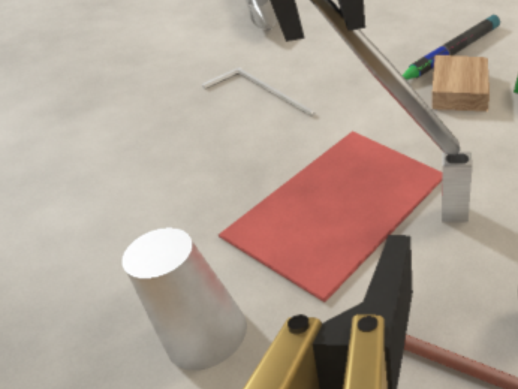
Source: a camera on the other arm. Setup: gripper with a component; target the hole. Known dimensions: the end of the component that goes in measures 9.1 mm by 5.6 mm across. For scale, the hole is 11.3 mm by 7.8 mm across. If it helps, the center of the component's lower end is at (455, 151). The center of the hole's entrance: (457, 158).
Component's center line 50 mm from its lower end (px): (390, 78)
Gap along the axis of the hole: 2.6 mm
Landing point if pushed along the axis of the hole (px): (455, 155)
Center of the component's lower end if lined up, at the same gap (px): (457, 154)

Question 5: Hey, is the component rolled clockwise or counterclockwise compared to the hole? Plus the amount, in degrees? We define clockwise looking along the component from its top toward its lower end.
Hard to tell from this view: probably between 2 degrees clockwise and 26 degrees counterclockwise. I'd look again from closer, or from another side.

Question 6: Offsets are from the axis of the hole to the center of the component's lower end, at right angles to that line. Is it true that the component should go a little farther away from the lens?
No

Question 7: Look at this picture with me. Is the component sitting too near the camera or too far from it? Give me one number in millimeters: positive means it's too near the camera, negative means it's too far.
-1.8 mm

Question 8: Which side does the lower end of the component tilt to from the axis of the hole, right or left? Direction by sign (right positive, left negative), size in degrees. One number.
34

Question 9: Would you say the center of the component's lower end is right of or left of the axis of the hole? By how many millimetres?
Left, 0.9 mm

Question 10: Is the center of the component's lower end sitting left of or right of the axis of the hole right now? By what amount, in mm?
Left, 0.9 mm

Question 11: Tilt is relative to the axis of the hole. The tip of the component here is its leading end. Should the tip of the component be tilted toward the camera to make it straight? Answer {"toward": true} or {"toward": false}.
{"toward": true}
